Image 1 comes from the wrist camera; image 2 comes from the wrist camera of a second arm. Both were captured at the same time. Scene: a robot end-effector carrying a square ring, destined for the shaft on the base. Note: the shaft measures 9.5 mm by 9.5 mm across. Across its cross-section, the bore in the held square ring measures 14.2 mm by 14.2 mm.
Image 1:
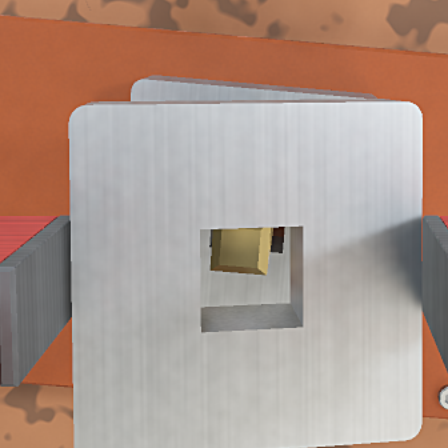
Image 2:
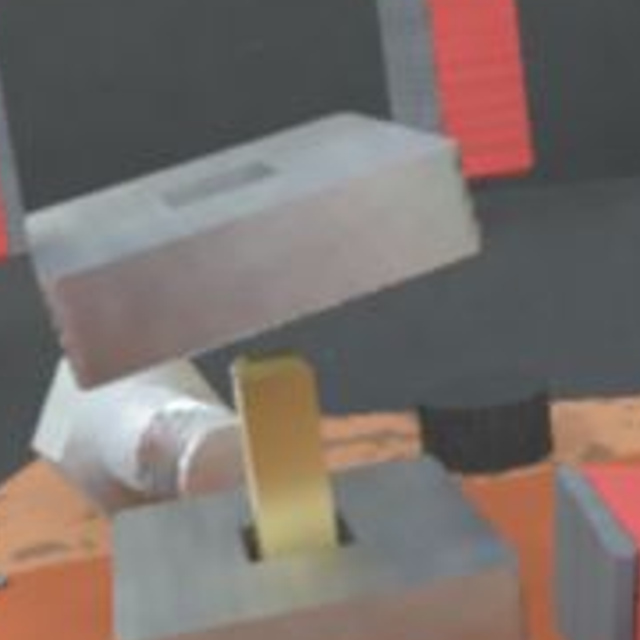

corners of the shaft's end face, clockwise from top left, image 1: (222,226), (260,230), (257,268), (219,264)
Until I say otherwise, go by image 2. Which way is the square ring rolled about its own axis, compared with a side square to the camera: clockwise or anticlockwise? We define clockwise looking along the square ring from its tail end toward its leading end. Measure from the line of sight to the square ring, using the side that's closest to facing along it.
anticlockwise
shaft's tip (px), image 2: (268,355)
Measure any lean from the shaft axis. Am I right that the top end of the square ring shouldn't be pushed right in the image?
No
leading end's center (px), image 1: (243,259)
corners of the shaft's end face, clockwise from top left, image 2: (241,354), (289,346), (296,356), (246,364)
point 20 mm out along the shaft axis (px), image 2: (245,202)
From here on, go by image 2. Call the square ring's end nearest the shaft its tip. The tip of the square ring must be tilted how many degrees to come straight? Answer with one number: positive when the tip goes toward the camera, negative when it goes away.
+4.8°
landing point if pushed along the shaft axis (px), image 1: (248,241)
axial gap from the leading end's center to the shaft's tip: 10 mm
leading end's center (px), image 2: (247,280)
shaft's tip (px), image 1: (239,247)
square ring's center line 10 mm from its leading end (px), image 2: (224,205)
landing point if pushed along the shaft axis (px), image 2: (259,358)
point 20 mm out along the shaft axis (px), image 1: (229,284)
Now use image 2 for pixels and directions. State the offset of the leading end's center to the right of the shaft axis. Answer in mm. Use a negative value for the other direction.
-1
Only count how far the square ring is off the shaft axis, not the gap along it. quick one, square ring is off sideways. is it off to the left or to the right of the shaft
to the left
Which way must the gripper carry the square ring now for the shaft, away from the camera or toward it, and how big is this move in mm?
Away from the camera, 1 mm.
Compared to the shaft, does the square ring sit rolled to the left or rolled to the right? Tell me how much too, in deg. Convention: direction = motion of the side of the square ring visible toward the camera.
5.0° right
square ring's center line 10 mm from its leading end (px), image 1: (250,274)
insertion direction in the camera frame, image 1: [0.00, -0.10, 0.99]
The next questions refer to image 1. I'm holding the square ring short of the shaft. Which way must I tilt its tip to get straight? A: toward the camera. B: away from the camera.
A
